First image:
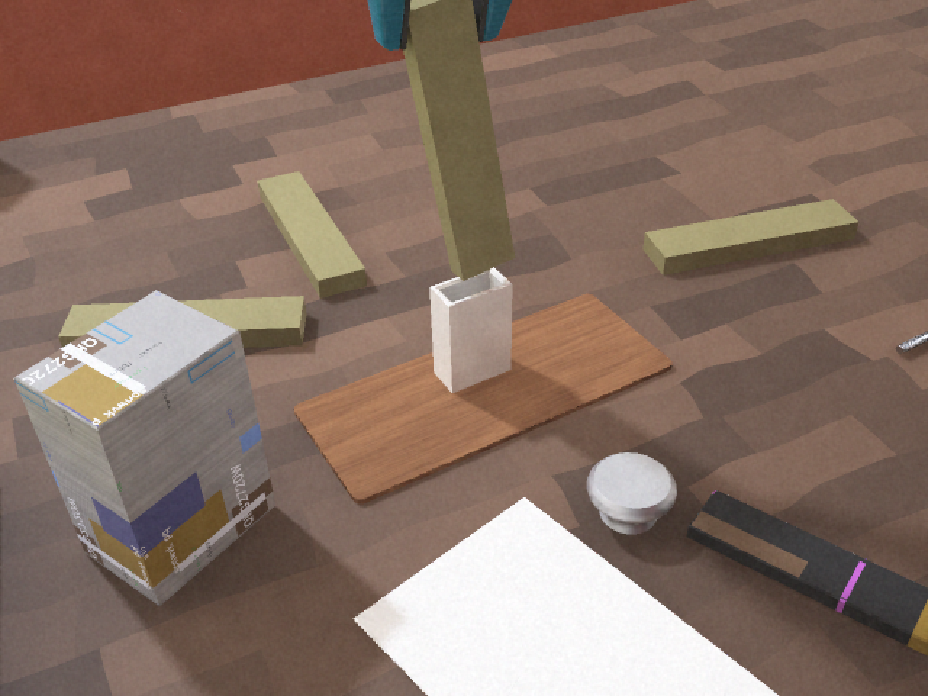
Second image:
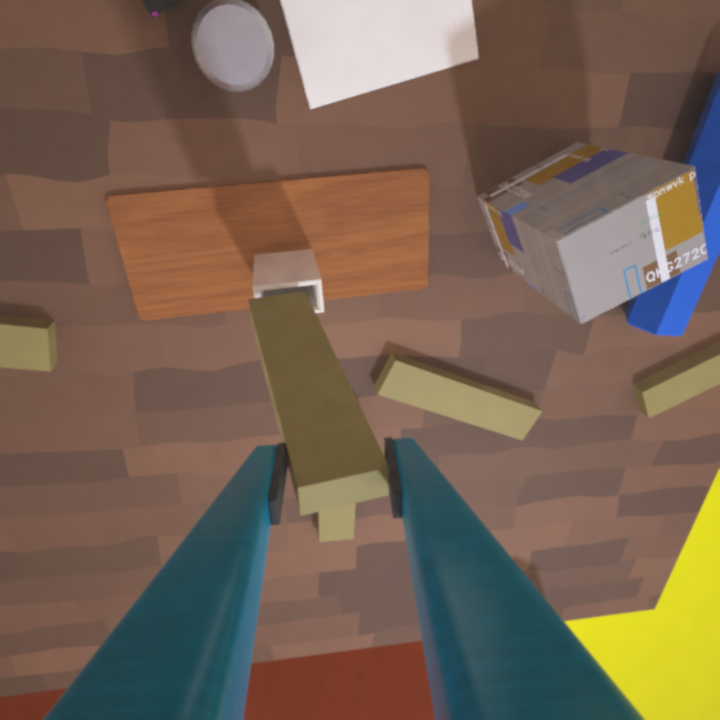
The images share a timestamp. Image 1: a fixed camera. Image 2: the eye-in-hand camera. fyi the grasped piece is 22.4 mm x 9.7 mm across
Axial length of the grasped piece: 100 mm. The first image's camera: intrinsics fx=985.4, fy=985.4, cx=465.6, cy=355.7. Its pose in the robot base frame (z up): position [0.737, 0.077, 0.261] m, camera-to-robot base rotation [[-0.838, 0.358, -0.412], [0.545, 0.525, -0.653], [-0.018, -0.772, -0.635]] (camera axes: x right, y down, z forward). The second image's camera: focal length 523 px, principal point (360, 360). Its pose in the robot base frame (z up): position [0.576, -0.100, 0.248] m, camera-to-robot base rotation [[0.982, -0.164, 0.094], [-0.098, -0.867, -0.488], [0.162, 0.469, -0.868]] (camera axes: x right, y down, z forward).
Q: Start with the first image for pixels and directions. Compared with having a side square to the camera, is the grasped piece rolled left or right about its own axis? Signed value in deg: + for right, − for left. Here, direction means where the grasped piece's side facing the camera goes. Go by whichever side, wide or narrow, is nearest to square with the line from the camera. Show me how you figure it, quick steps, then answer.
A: Across its tip, its midline runs from (457, 275) to (508, 252)
Square to the camera, that would run from (453, 269) to (512, 258)
So it's rolled about 23° right
So: 23
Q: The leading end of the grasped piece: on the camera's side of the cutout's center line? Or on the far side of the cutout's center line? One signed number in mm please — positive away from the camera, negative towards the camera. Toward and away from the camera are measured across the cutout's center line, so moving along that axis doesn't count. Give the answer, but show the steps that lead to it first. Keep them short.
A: The first image: tip at (483, 264), cutout at (471, 284)
The second image: tip at (278, 306), cutout at (289, 299)
Let g be the gap along the axis, d the offset away from the first image's camera, and s the offset to the right in the first image
s ≈ 4.7 mm
In the first image it looks 7.7 mm out along the axis: 0.82 g + 0.58 d = 7.7
In the second image it looks 2.0 mm out along the axis: 0.37 g + 0.8 d - 0.47 s = 2.0
Solving: g = 8.4 mm, d = 1.4 mm
So: 1.4
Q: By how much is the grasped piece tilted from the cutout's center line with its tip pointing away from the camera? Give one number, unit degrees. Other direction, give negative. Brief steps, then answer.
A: Tip at (483, 264)
50 mm back along its center line: (459, 143)
If it were straight, that would be at (482, 142)
The difference has a component of 1.1 px away from the camera
At about 1.37 px/mm, that's 1.1 / 1.37 = 0.8 mm
Its rear end leans asin(0.8 / 50) = 1° that way, so its tip points towards the camera
So: -1
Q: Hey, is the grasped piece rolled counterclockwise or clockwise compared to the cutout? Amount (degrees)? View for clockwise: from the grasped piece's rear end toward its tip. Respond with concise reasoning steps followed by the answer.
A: Across its tip, its midline runs from (457, 275) to (508, 252)
Matched to the cutout, that would run from (457, 276) to (508, 252)
So it's rolled about 2° clockwise
So: 2° clockwise
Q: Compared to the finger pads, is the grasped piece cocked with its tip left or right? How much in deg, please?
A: 14° right
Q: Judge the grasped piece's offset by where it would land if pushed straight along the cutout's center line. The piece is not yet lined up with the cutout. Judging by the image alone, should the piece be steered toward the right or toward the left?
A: Toward the left
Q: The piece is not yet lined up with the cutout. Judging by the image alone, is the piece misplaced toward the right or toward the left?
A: Toward the right
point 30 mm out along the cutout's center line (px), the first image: (469, 216)
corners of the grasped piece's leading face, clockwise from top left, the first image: (451, 270), (502, 247), (515, 257), (463, 281)
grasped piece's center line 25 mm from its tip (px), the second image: (289, 337)
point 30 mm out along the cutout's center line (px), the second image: (293, 330)
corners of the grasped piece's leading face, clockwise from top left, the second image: (247, 299), (305, 291), (306, 313), (250, 321)
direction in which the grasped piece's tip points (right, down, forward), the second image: [-0.29, -0.53, 0.80]
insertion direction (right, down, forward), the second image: [-0.16, -0.47, 0.87]
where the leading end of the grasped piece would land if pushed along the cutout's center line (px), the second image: (277, 298)
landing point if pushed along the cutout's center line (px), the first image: (483, 282)
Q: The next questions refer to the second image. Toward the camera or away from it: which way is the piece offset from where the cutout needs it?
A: Toward
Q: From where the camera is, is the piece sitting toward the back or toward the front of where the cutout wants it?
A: front
